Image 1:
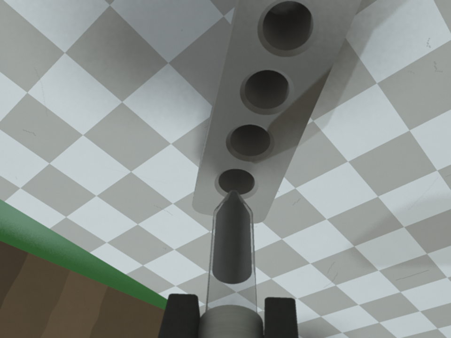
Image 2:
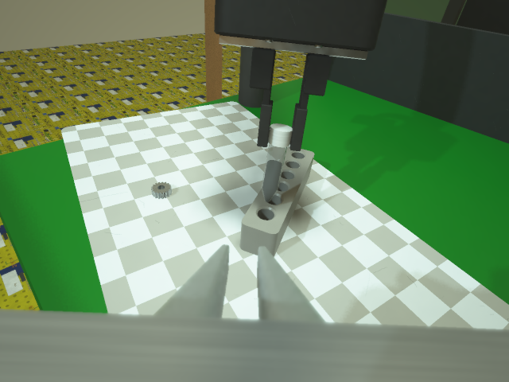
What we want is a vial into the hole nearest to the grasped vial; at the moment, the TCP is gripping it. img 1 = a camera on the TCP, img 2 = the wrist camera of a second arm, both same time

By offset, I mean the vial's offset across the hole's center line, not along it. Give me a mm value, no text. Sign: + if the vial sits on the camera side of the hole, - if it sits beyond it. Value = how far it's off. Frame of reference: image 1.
4.9
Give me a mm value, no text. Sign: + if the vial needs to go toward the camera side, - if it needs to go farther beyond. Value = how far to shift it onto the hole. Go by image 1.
-4.9
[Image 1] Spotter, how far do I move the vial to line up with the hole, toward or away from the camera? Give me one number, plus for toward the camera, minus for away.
-4.9 mm
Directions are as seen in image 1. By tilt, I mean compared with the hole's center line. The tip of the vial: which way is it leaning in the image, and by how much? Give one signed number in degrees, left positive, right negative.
2.3°
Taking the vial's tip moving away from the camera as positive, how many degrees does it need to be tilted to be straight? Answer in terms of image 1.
-6.9°
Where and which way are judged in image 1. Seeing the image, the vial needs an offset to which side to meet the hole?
The right
